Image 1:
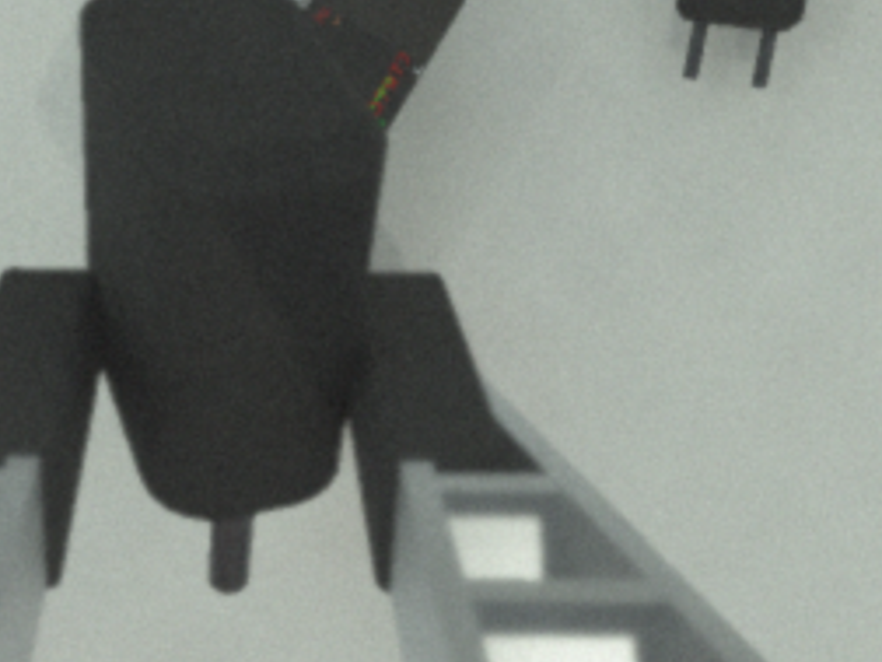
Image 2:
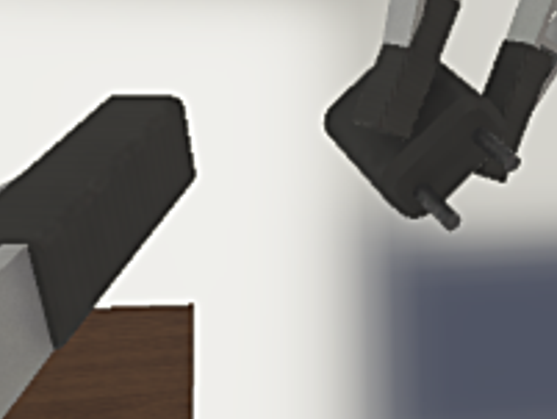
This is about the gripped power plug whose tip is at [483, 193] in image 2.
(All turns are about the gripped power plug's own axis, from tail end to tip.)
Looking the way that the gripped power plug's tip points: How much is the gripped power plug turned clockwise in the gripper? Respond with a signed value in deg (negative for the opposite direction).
-18
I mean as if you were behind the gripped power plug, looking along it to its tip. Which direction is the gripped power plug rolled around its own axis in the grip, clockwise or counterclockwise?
counterclockwise
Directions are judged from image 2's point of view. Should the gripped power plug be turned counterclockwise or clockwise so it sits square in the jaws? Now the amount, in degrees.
counterclockwise, 18°
